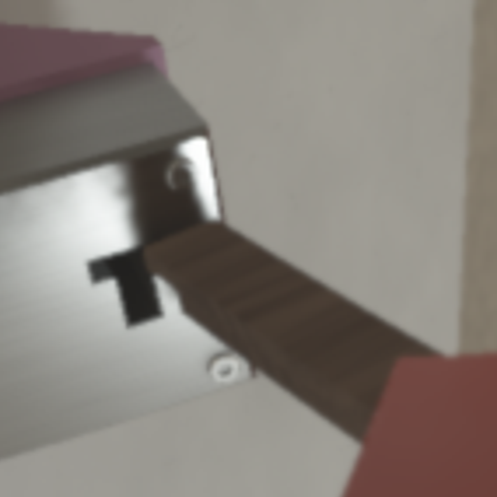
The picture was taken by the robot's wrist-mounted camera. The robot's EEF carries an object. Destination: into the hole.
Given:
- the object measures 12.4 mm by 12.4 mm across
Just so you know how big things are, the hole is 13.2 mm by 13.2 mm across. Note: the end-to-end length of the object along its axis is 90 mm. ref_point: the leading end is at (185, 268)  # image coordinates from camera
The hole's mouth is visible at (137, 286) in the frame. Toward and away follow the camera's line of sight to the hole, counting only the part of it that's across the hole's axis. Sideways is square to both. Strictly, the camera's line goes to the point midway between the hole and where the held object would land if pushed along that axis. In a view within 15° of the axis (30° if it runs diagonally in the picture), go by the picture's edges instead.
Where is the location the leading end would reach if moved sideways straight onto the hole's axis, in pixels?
(139, 290)
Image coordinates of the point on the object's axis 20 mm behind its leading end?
(256, 317)
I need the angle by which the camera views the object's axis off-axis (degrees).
35.4
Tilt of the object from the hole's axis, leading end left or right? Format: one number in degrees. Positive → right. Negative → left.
-11.6
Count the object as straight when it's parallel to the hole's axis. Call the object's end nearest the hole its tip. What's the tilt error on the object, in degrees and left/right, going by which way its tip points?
11.6° left
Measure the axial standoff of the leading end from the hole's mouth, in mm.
1.5
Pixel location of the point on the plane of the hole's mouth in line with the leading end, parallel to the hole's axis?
(182, 263)
